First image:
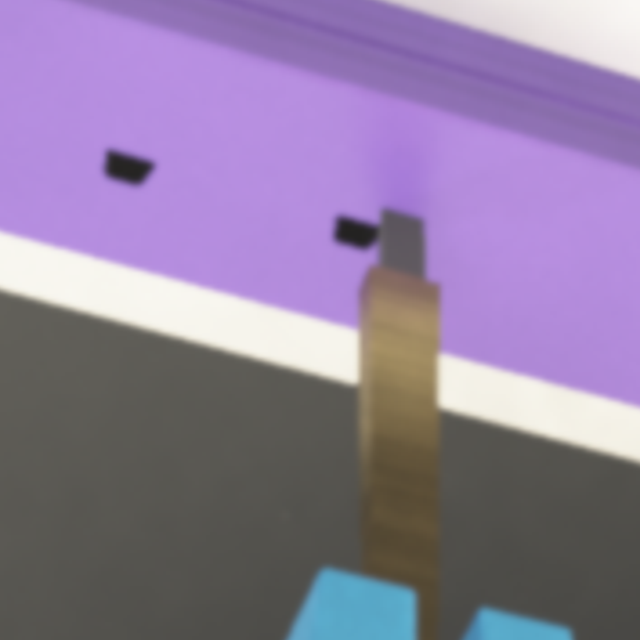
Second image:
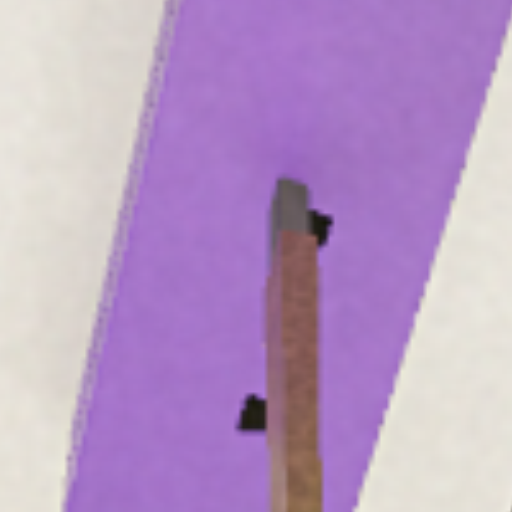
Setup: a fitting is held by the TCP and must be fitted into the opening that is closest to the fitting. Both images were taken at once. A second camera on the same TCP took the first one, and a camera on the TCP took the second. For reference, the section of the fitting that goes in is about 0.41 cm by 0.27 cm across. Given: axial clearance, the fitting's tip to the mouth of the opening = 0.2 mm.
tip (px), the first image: (399, 223)
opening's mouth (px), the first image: (355, 233)
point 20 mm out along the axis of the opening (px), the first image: (351, 397)
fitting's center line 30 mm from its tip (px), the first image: (399, 484)
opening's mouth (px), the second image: (310, 230)
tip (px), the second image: (289, 196)
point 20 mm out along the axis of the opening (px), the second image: (316, 407)
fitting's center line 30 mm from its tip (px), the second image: (294, 476)
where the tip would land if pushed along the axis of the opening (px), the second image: (289, 195)
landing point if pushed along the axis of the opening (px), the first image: (399, 222)
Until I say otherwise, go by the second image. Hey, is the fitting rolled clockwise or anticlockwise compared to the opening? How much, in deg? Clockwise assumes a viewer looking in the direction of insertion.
0°
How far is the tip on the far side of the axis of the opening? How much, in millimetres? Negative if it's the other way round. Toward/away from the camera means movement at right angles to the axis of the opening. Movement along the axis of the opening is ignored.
-3.6
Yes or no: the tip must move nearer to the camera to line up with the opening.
no
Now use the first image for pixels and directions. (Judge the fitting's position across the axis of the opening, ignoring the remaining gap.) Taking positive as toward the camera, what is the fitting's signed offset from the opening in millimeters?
+1.3 mm
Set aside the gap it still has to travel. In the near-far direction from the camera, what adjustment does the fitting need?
Move it farther from the camera.
